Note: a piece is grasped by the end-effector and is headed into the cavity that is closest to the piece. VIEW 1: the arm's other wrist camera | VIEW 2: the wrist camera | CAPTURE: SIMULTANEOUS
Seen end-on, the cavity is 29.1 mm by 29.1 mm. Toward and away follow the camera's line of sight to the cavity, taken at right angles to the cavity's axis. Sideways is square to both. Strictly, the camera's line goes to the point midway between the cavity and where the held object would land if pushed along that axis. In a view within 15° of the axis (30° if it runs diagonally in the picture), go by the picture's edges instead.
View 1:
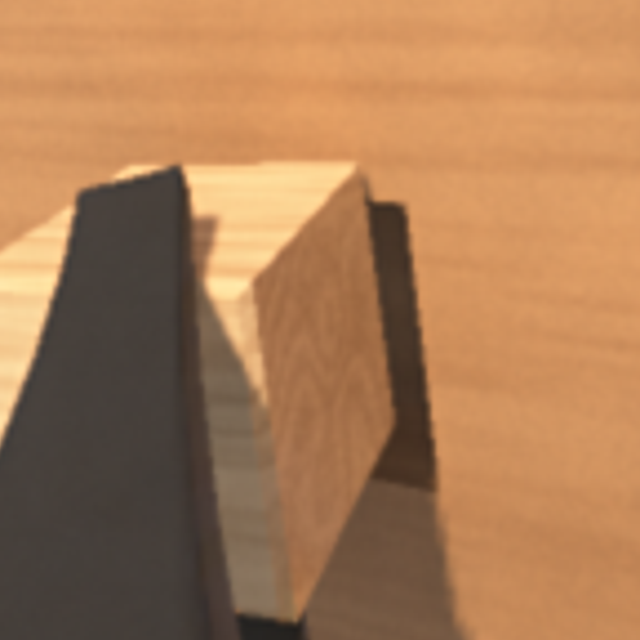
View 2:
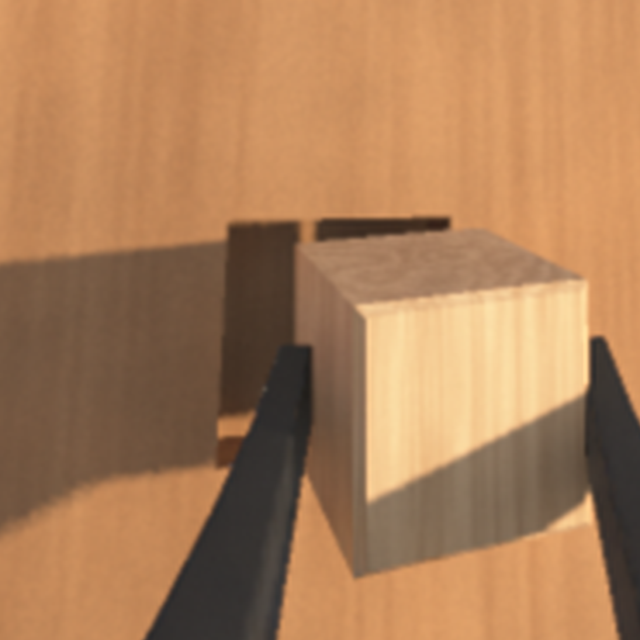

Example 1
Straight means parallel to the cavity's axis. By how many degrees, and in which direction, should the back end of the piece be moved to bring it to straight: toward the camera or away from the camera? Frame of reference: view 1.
8°, away from the camera
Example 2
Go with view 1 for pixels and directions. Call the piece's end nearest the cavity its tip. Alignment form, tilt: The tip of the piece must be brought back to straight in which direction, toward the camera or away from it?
The tip must be brought back 8° toward the camera.
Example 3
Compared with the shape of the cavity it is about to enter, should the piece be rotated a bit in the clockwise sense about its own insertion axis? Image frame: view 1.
Yes
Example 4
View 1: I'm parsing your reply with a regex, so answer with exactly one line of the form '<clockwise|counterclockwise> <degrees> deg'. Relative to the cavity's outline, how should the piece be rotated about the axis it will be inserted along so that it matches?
clockwise 3 deg
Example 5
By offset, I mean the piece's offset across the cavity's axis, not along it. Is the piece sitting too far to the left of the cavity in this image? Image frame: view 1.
Yes
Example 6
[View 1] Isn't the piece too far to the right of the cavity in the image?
No
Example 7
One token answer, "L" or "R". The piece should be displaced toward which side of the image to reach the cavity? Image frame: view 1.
R
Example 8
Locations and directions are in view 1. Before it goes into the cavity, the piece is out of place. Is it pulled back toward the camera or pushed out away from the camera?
Pulled back
